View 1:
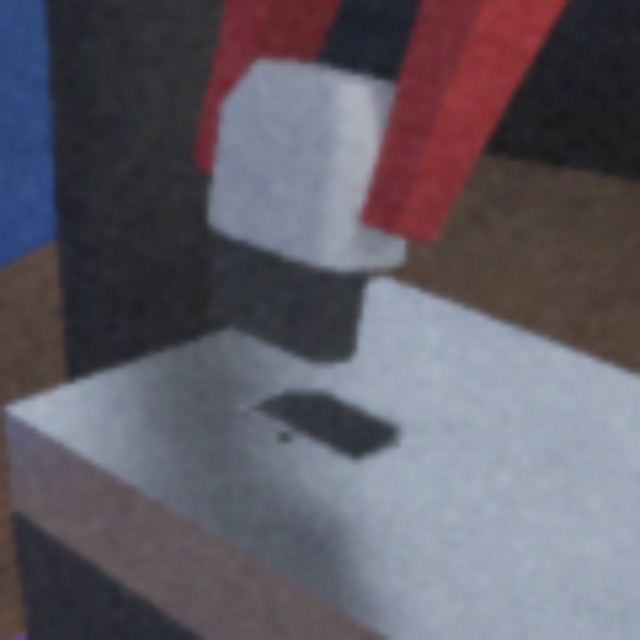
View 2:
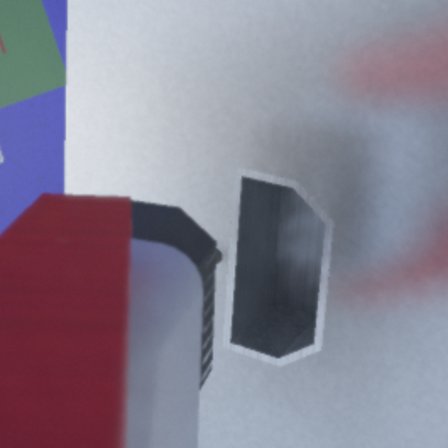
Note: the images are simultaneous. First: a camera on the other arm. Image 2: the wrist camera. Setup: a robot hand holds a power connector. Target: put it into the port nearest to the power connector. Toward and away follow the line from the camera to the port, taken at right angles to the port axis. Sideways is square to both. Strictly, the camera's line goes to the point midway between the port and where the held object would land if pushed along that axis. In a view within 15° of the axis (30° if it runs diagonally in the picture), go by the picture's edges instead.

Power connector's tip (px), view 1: (288, 337)
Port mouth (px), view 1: (329, 420)
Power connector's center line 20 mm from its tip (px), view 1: (311, 188)
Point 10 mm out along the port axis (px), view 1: (329, 353)
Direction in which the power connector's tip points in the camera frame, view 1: [-0.13, 0.88, 0.46]
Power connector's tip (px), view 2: (169, 297)
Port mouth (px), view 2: (276, 272)
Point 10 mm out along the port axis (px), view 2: (238, 307)
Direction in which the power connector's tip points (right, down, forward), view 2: [0.28, -0.24, 0.93]
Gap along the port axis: 14 mm
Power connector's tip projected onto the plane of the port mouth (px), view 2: (229, 251)
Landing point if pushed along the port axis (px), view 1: (289, 432)
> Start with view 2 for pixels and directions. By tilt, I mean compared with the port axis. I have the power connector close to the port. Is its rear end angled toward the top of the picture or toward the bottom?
Bottom
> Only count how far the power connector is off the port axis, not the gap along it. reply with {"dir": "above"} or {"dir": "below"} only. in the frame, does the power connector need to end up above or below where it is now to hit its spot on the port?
{"dir": "below"}
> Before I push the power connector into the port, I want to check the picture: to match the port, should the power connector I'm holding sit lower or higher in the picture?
lower
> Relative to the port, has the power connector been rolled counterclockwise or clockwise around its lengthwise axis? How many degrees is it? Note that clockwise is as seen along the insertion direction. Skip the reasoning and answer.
1.0 degrees counterclockwise
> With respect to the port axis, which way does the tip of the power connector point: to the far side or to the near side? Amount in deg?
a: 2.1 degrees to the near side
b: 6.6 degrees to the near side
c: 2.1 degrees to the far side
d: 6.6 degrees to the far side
d
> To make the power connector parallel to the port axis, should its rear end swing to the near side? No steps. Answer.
No
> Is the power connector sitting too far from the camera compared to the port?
Yes
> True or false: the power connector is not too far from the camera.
False
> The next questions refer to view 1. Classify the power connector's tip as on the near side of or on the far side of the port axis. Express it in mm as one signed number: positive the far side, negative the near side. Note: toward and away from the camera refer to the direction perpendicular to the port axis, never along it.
-4
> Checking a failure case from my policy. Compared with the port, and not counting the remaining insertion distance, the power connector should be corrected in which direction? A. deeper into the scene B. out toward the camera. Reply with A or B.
A
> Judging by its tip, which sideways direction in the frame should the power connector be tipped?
Right
